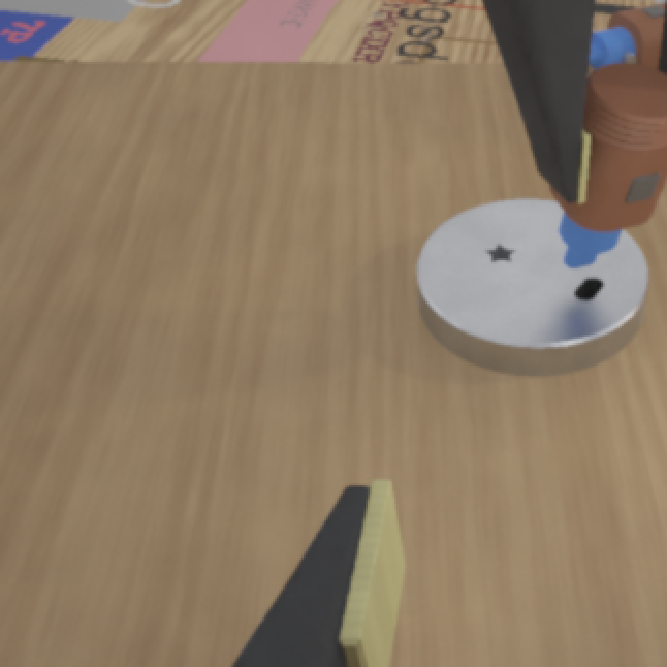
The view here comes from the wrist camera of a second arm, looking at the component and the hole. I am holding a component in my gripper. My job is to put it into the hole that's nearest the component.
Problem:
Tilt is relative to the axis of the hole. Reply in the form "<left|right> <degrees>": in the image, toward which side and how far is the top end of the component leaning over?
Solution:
right 11

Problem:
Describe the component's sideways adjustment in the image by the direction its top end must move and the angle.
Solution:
Left, 11°

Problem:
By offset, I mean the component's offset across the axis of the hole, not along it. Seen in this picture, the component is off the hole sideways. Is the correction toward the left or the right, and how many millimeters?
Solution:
Toward the right, 4 mm

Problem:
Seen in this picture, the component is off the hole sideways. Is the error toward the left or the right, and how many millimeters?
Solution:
Toward the left, 4 mm

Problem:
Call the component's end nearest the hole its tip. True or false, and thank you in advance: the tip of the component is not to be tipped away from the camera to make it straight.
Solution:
True

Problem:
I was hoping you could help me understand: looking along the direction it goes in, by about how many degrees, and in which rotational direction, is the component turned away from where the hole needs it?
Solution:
30° clockwise
